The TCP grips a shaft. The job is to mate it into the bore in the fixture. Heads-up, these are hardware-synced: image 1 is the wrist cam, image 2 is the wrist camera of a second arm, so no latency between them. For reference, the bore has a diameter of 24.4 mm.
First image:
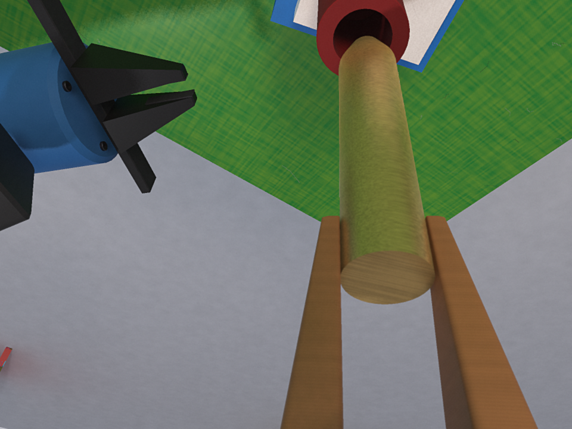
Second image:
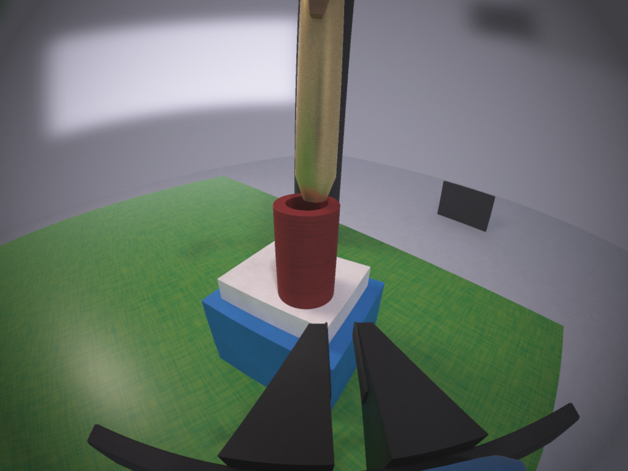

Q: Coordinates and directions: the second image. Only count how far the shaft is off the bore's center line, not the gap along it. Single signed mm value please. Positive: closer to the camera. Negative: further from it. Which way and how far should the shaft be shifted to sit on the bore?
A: 1

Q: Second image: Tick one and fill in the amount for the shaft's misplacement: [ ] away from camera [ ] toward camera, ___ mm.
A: Away from camera, 1 mm

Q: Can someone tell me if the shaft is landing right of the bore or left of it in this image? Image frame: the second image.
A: It's landing right of it.

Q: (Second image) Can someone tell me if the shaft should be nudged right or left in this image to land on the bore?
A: It should be nudged left.

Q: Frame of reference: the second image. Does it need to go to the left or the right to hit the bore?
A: left
